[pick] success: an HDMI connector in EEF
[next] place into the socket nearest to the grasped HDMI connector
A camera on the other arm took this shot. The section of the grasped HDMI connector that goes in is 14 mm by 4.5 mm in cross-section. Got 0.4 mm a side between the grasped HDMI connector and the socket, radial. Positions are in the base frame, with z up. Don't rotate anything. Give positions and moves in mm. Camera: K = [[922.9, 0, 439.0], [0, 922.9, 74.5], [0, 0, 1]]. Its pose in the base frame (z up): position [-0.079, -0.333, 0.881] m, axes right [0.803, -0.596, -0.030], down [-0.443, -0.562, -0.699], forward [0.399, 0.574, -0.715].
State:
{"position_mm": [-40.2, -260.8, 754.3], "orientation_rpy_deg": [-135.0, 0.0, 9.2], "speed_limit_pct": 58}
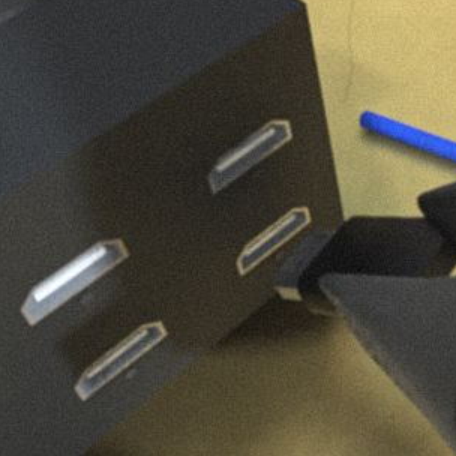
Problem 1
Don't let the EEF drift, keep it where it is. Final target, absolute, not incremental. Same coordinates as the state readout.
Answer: [-40.2, -260.8, 754.3]
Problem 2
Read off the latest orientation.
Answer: [-135.0, 0.0, 9.2]
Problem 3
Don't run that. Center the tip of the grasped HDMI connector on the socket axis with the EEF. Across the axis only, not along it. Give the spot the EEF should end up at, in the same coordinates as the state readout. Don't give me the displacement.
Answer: [-40.5, -260.8, 754.1]
